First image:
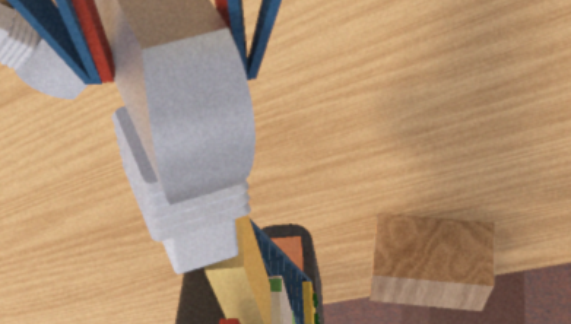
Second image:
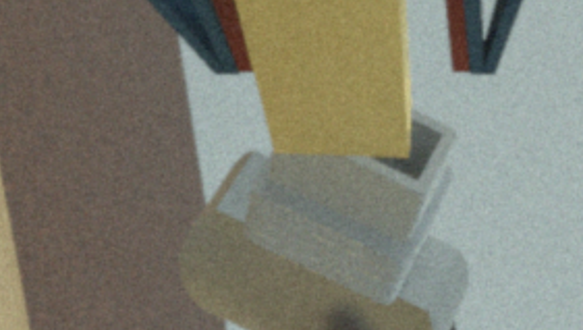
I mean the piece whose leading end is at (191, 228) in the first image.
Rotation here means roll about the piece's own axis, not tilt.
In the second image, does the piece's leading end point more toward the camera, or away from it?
Toward
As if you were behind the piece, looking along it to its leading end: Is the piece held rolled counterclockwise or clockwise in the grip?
Counterclockwise
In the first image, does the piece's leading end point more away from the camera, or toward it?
Away
